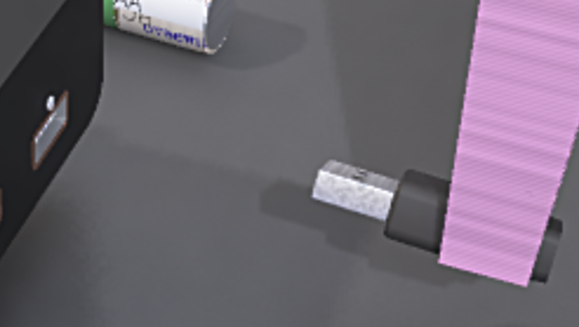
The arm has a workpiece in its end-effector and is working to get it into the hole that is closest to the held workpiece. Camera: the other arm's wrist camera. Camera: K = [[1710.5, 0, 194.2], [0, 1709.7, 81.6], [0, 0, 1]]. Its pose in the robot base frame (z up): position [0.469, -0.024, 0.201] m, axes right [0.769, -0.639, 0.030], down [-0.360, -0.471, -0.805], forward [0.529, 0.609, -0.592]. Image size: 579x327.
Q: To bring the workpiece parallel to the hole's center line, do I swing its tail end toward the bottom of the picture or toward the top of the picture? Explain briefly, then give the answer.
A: Tip at (320, 178)
30 mm back along its center line: (510, 237)
If it were straight, that would be at (513, 224)
The difference has a component of 13.7 px toward the bottom of the picture
At about 6.67 px/mm, that's 13.7 / 6.67 = 2.1 mm
Its tail end leans asin(2.1 / 30) = 4° that way, so its tip points toward the top of the picture
Answer: up

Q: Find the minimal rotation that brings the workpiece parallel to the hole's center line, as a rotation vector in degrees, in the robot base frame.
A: [-5, -3, 0]

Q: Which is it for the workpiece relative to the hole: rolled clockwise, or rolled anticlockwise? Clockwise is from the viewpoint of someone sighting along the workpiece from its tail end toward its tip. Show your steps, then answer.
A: Across its tip, its midline runs from (316, 192) to (324, 164)
Matched to the hole, that would run from (317, 189) to (322, 167)
So it's rolled about 30° clockwise
Answer: clockwise

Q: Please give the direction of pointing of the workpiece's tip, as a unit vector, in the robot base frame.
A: [-0.52, 0.85, 0.10]

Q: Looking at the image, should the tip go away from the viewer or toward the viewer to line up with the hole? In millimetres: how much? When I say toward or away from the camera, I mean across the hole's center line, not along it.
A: away, 0.7 mm

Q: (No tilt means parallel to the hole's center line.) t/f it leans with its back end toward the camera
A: false

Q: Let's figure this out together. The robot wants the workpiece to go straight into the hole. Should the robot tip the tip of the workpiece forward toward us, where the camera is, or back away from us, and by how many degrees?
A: Back away from us, 4 degrees.

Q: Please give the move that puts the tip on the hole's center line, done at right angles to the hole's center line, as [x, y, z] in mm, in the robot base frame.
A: [-1.0, -0.6, -2.4]

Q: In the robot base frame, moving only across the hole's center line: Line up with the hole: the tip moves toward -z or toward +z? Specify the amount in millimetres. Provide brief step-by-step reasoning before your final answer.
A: Move toward the bottom of the picture ≈ 2.6 mm, along [-0.55, -0.33, -0.76]
Move away from the viewer ≈ 0.7 mm, along [0.65, 0.39, -0.64]
z: 2.6 × -0.76 + 0.7 × -0.64 = -2.4 mm
Answer: -z, 2.4 mm
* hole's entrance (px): (50, 130)
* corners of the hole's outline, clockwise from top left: (65, 95), (65, 120), (35, 165), (34, 140)
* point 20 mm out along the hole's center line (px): (167, 158)
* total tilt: 6 degrees
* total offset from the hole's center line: 2.7 mm
